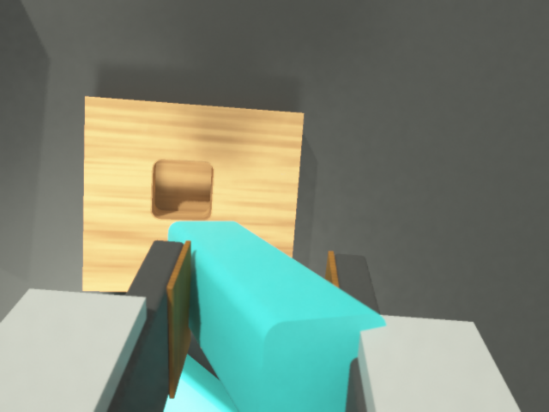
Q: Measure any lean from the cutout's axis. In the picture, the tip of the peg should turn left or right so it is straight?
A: right
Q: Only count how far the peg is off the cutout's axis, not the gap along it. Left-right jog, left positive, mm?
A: 5 mm
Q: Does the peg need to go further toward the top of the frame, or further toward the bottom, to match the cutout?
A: Further toward the top
